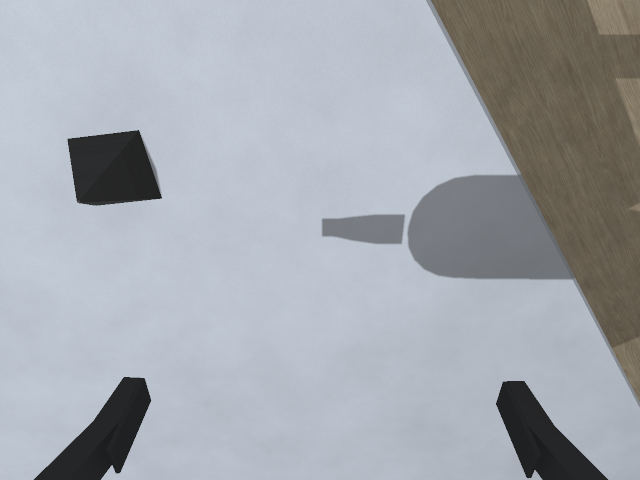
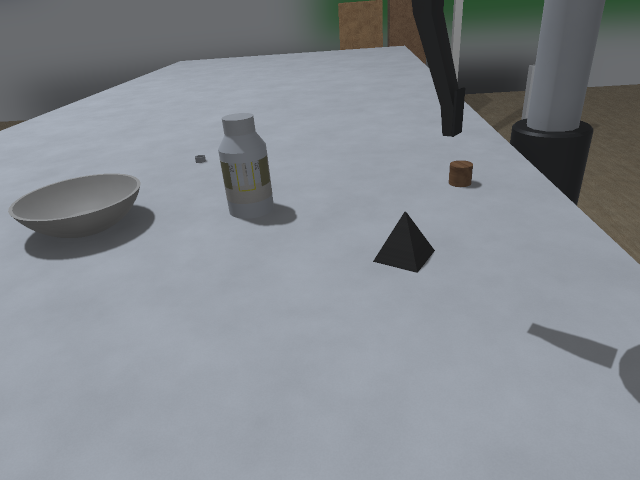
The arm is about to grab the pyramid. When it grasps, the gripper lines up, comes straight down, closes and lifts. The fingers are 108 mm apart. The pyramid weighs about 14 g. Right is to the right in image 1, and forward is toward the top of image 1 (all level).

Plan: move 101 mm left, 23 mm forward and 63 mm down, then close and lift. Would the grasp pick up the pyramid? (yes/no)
no

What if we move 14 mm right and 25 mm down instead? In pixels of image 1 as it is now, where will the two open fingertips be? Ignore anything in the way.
(213, 332) and (514, 335)

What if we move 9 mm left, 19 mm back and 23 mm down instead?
(157, 375) and (442, 377)

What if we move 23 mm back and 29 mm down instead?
(186, 369) and (460, 372)

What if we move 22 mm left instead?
(76, 388) and (425, 391)

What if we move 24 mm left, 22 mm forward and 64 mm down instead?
(137, 227) and (397, 229)

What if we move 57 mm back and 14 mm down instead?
(189, 456) and (456, 459)

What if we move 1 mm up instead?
(146, 392) and (500, 396)
